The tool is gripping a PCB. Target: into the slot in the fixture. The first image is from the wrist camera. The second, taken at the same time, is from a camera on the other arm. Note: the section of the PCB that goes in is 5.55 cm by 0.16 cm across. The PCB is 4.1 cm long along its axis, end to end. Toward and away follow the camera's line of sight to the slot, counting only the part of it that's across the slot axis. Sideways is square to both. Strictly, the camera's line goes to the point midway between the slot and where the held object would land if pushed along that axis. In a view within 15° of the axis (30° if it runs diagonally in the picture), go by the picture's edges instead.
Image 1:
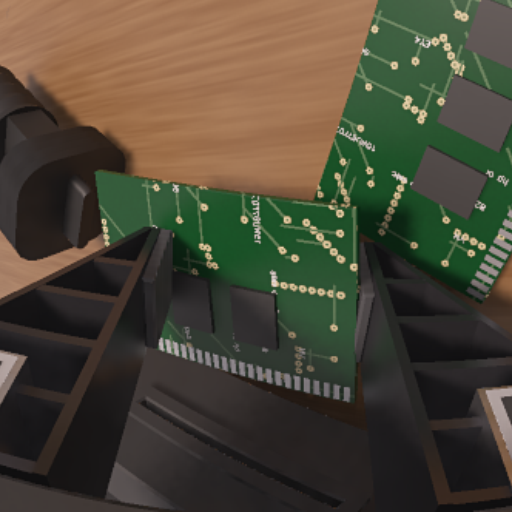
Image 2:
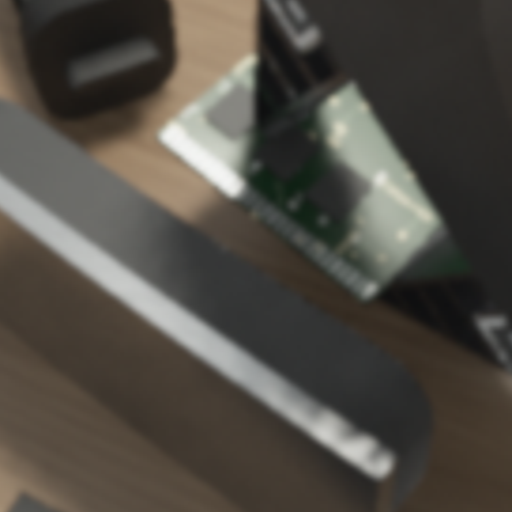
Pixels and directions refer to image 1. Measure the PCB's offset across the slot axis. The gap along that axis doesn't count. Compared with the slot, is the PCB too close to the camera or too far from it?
Too far

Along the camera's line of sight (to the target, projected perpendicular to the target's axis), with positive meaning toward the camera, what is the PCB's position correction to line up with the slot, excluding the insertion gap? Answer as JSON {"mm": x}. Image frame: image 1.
{"mm": 5}

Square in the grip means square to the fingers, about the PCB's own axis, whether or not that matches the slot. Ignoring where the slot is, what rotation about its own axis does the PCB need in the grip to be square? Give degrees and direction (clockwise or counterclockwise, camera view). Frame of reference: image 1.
26° counterclockwise

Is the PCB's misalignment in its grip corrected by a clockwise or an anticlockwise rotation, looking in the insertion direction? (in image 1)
Anticlockwise

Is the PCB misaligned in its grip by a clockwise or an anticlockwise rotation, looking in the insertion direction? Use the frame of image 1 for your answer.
Clockwise

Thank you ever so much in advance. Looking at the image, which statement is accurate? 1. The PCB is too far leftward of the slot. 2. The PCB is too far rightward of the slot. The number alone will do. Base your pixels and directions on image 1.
2

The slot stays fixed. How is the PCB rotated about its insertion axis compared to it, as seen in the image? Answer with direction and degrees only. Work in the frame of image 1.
counterclockwise 11 degrees
